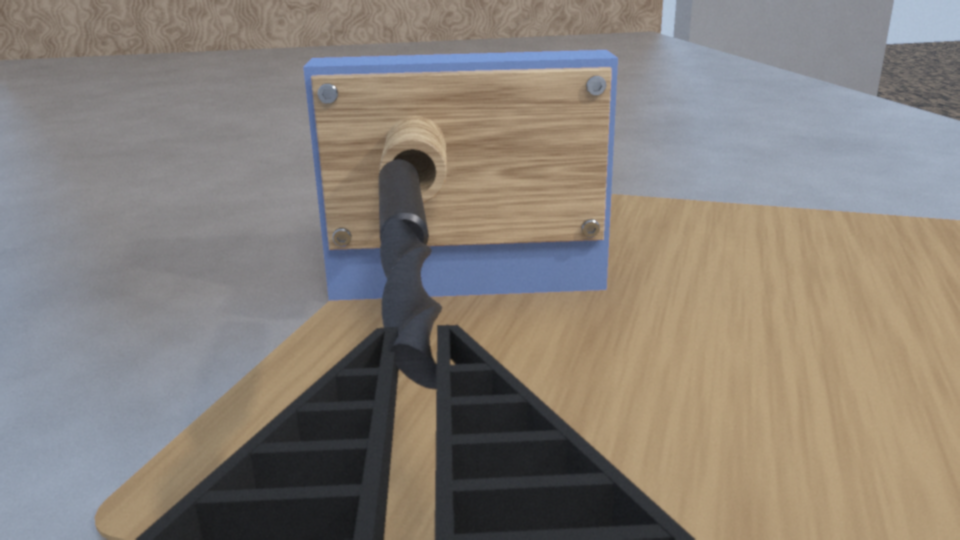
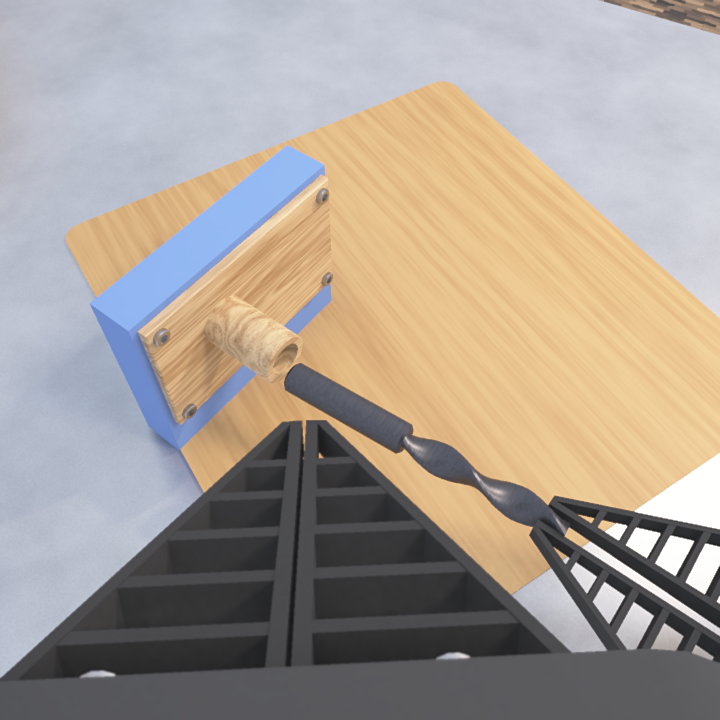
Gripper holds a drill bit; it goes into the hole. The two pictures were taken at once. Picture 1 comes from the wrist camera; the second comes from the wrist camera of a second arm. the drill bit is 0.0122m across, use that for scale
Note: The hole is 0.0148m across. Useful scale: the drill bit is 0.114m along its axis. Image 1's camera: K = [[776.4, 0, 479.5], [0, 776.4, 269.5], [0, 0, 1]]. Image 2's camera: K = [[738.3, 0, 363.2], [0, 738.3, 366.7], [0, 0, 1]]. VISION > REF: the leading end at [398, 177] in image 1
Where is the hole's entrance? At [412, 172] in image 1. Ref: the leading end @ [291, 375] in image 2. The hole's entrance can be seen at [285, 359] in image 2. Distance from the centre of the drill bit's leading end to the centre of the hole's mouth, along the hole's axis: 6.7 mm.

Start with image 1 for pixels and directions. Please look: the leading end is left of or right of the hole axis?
Left

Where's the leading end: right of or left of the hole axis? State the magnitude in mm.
Left, 4.2 mm
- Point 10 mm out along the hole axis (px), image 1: [411, 181]
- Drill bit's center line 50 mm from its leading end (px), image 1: [404, 236]
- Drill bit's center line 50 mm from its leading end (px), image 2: [404, 439]
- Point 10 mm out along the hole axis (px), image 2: [305, 373]
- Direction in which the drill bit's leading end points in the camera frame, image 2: [-0.84, -0.45, 0.30]
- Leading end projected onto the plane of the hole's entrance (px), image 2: [278, 366]
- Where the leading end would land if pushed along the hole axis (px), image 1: [399, 171]

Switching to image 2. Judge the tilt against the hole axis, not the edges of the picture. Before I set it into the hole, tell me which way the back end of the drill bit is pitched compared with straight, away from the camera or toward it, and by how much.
Away from the camera by 2.1°

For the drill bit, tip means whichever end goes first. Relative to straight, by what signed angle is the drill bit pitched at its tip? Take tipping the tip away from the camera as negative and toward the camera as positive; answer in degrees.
+2.1°
